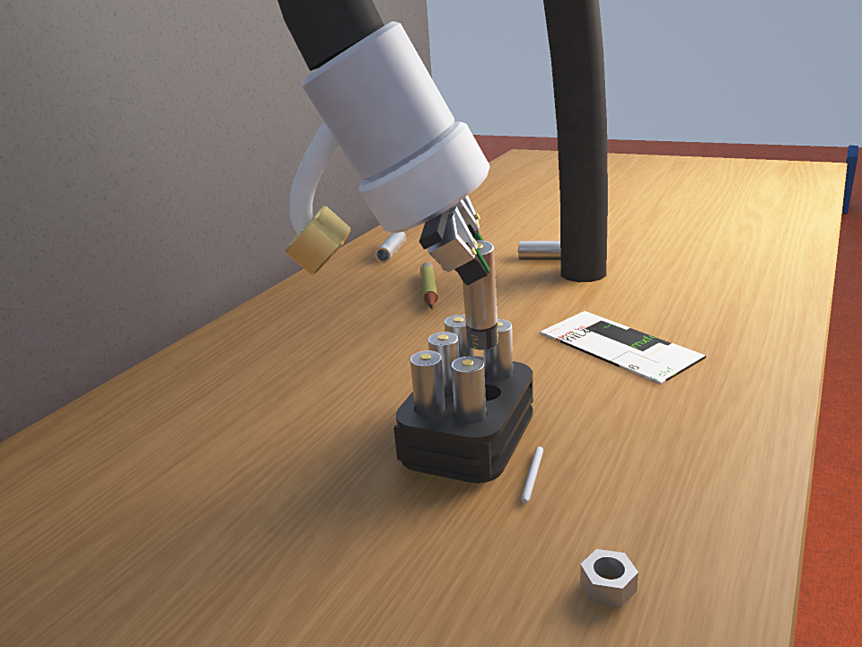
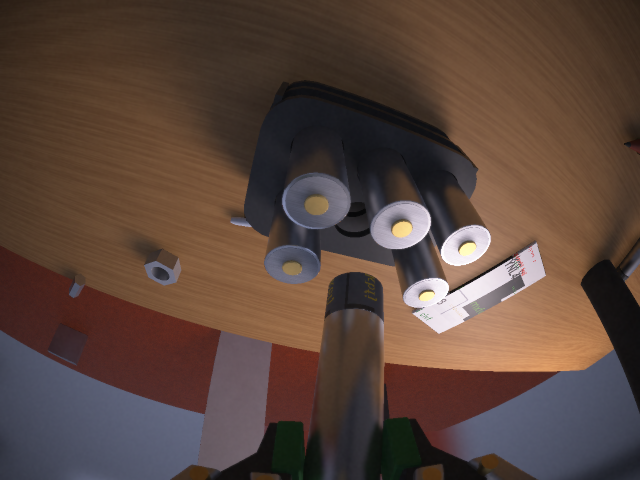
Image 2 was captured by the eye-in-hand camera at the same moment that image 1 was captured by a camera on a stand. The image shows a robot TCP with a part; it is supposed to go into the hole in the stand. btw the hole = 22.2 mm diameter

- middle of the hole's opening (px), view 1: (485, 392)
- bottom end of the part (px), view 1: (482, 341)
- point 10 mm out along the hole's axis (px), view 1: (484, 380)
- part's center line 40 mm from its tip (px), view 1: (479, 289)
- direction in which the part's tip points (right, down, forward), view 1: [0.09, 0.84, 0.53]
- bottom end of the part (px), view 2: (355, 289)
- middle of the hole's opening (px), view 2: (356, 220)
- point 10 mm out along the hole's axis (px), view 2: (358, 234)
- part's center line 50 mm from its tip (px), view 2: (346, 420)
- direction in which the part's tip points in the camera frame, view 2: [0.12, -0.67, 0.73]
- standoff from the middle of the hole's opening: 42.2 mm
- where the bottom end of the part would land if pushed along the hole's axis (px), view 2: (348, 220)
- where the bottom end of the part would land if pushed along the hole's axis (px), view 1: (485, 395)
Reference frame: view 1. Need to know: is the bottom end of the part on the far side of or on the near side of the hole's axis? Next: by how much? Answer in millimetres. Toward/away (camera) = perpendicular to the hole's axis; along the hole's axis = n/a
near side, 4.1 mm
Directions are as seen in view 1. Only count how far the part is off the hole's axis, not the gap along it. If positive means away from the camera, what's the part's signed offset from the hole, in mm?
-4.1 mm
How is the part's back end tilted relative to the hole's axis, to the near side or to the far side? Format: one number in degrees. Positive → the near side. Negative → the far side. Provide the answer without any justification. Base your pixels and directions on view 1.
7
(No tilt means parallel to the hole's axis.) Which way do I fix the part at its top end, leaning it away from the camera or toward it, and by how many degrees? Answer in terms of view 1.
Away from the camera, 7°
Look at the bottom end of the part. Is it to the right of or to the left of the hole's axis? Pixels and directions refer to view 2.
left
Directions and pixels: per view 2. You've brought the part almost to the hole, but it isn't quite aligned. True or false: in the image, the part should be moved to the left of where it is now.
False
